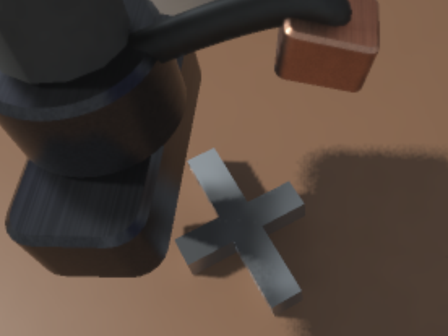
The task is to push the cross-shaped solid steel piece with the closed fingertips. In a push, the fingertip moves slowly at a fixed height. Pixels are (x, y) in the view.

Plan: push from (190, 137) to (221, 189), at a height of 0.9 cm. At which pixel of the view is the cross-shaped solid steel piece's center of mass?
(242, 227)

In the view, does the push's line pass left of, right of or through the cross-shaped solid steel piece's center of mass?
Through it

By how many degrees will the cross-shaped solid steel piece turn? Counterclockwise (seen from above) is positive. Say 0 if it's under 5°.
0
